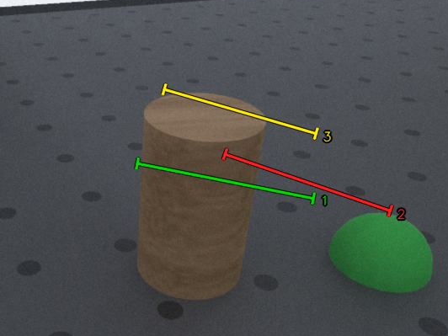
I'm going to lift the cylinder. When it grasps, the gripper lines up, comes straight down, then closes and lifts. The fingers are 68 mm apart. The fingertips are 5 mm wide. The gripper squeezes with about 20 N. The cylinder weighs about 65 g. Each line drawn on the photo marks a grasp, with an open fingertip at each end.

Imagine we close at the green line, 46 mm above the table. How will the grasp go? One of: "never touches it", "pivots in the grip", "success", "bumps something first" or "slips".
success
